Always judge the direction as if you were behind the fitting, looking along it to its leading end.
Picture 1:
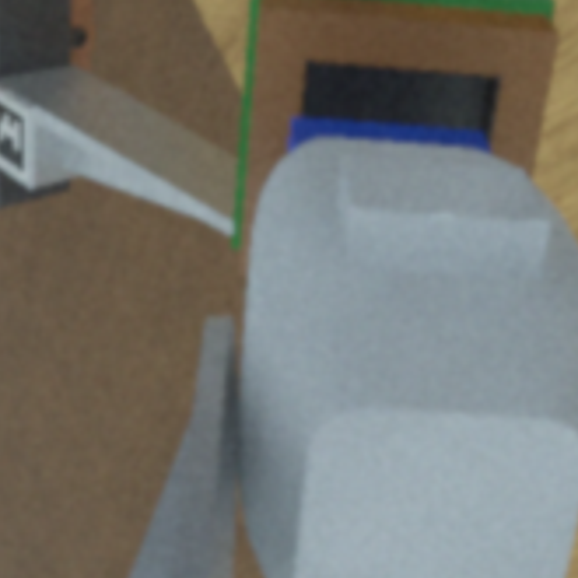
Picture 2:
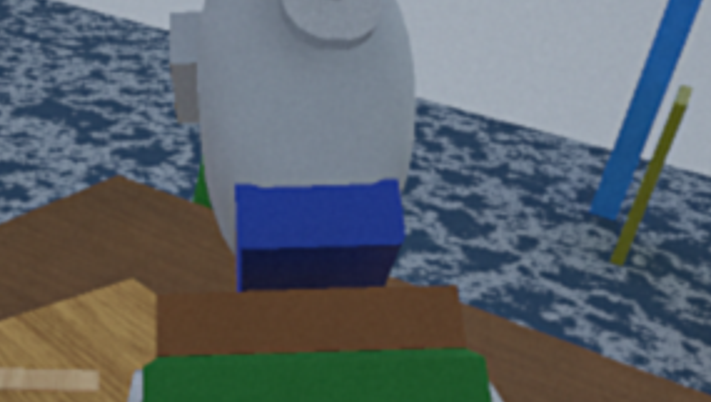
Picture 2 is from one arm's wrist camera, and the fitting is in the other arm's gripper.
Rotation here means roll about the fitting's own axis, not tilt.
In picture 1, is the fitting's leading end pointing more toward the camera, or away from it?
Away
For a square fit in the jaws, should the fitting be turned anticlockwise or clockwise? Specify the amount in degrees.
Anticlockwise, 7 degrees
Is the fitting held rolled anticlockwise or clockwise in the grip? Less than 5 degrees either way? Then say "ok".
Clockwise
